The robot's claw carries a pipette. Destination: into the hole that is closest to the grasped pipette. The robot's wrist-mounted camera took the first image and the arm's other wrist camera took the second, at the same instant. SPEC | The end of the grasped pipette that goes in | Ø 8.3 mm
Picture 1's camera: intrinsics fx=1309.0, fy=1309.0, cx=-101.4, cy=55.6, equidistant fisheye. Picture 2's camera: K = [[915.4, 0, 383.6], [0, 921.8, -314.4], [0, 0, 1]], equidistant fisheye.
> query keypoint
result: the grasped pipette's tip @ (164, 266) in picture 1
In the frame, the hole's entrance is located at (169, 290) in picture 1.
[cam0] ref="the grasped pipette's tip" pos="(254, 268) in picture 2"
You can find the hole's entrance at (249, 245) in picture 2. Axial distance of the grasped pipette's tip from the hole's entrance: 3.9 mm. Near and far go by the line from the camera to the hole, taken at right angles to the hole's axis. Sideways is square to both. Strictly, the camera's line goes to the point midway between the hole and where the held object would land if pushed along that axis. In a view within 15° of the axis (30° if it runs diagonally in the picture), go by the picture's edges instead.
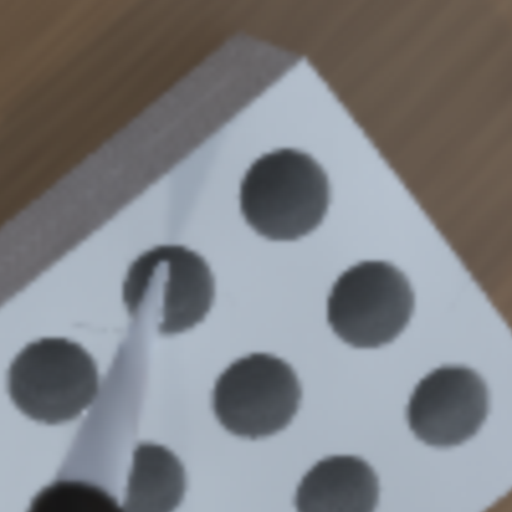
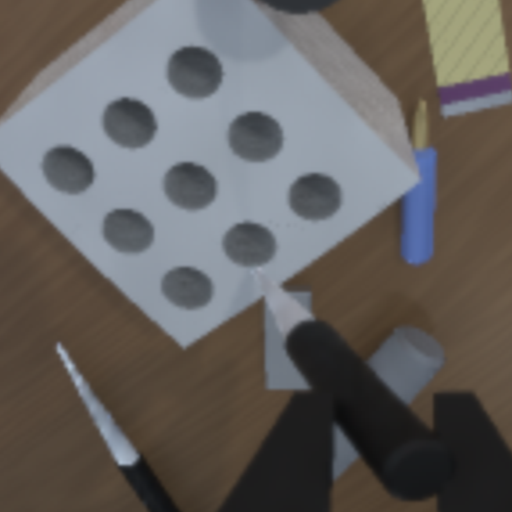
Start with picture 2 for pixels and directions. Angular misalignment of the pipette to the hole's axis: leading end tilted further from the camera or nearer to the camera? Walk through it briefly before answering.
Leading end at (254, 268)
50 mm back along its center line: (304, 333)
If it were straight, that would be at (244, 391)
The difference has a component of 54.1 px nearer to the camera
At about 3.86 px/mm, that's 54.1 / 3.86 = 14.0 mm
Its tail end leans asin(14.0 / 50) = 16° that way, so its leading end points further from the camera
Answer: further
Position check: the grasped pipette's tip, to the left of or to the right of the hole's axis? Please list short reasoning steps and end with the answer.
Leading end at (254, 268), hole at (249, 245)
Gap along the axis ≈ 3.9 mm
Pushed straight in, it lands at (255, 260)
Its miss has a component of 7.3 px to the right
Scale that way ≈ 4.12 px/mm
Offset = 7.3 / 4.12 = 1.8 mm
Answer: right
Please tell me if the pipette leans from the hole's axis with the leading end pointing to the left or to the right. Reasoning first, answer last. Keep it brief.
Leading end at (254, 268)
50 mm back along its center line: (304, 333)
If it were straight, that would be at (244, 391)
The difference has a component of 54.2 px to the right
At about 5.26 px/mm, that's 54.2 / 5.26 = 10.3 mm
Its tail end leans asin(10.3 / 50) = 12° that way, so its leading end points to the left
Answer: left
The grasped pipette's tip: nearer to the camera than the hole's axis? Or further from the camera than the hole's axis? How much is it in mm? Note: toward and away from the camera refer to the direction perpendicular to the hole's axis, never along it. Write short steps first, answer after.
Picture 2: leading end at (254, 268), hole at (249, 245)
Picture 1: leading end at (164, 266), hole at (169, 290)
Let g be the gap along the axis, d the offset away from picture 2's camera, and s the offset to the right in picture 2
s ≈ 1.8 mm
In picture 2 it looks 5.7 mm out along the axis: 0.5 g + 0.87 d - 0.01 s = 5.7
In picture 1 it looks -3.4 mm out along the axis: 0.28 g - 0.83 d - 0.49 s = -3.4
Solving: g = 3.9 mm, d = 4.3 mm
Answer: 4.3 mm further
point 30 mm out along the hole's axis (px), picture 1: (194, 354)
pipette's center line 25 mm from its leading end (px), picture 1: (132, 362)
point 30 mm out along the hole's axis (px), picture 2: (242, 310)
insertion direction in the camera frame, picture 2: [-0.08, 0.09, 0.99]
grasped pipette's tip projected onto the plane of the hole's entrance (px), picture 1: (161, 259)
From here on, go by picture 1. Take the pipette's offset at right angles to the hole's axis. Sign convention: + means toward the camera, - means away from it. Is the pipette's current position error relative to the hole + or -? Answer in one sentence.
The error is +.
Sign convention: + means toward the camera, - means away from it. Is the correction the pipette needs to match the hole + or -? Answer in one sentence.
The correction is -.
